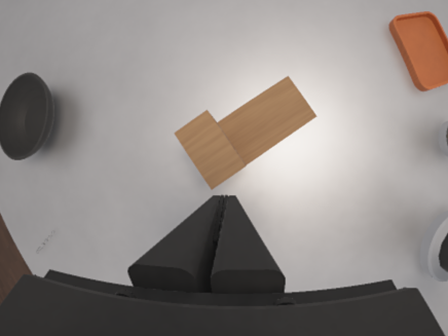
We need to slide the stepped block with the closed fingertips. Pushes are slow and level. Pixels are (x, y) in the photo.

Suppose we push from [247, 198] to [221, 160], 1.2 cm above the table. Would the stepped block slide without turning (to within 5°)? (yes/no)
no

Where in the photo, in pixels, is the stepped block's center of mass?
[234, 140]

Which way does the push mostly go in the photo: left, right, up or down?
up
